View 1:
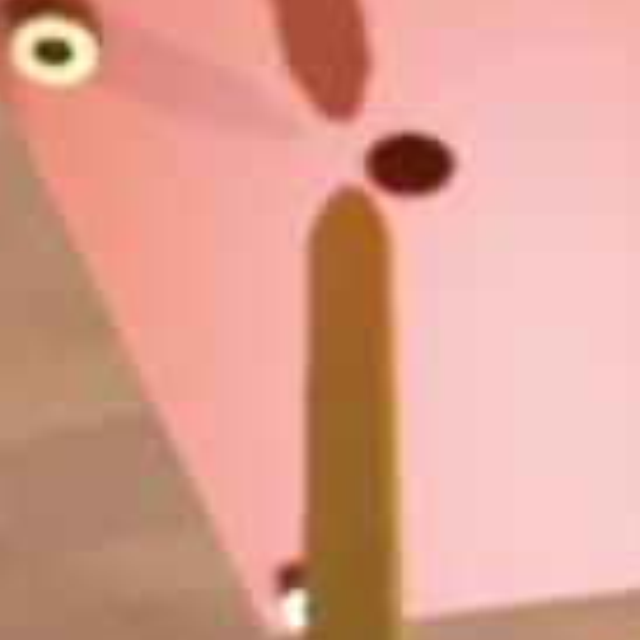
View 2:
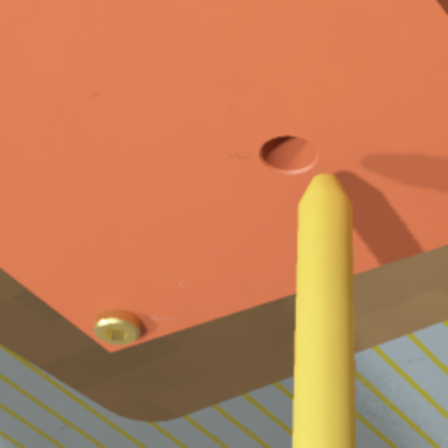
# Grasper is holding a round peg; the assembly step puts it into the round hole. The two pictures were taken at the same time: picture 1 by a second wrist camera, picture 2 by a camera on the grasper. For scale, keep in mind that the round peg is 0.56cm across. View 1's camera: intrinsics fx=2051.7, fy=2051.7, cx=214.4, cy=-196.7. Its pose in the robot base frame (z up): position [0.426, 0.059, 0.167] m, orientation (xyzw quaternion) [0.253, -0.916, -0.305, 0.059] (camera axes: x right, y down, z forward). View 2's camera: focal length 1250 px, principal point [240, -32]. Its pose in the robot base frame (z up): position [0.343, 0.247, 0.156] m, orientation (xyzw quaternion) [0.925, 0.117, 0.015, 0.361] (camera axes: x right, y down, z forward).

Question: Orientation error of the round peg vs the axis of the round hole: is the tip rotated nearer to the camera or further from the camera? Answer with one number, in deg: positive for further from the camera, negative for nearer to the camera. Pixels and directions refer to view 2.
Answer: 0
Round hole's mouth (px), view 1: [408, 165]
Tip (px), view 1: [350, 200]
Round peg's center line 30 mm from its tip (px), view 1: [352, 610]
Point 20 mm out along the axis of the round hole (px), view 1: [418, 409]
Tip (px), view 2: [325, 182]
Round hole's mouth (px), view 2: [288, 155]
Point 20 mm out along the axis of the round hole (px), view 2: [282, 315]
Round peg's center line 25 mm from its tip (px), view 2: [324, 398]
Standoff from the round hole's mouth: 3.9 mm
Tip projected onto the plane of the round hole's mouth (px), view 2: [325, 153]
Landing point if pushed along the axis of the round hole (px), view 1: [349, 157]
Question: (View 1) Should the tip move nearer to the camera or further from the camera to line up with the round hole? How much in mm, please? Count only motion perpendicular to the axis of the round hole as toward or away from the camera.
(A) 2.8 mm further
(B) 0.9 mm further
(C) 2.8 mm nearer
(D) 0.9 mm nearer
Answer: B
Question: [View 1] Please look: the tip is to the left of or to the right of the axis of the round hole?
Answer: Left
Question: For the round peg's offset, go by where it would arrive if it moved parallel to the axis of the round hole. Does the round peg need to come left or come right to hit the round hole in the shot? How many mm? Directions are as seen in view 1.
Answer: Right, 4.0 mm
